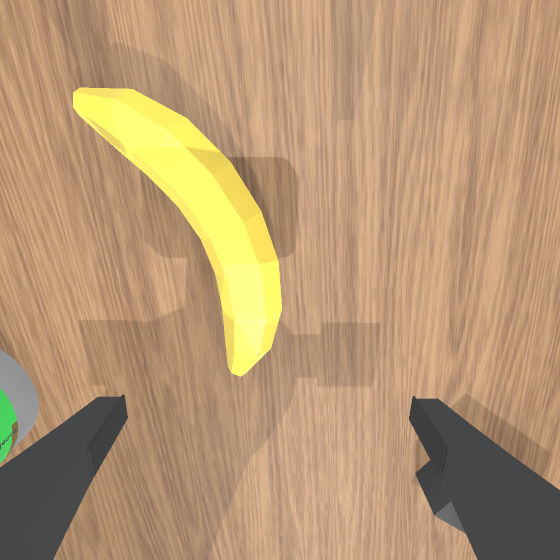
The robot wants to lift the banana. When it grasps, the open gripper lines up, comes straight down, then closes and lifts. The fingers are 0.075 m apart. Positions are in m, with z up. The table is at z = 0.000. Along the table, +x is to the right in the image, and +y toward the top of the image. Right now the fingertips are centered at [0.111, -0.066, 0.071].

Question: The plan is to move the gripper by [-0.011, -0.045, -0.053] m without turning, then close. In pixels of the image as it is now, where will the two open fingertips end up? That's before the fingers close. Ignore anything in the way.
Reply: [164, 411] and [330, 412]

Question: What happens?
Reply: The fingers miss it, and close on air.

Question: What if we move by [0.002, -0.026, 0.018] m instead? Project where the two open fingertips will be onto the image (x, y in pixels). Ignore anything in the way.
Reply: [122, 547] and [435, 546]

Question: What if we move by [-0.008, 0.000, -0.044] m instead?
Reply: [151, 329] and [346, 331]

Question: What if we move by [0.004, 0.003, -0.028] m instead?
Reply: [170, 343] and [391, 345]

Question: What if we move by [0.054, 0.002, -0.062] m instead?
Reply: [310, 304] and [480, 306]
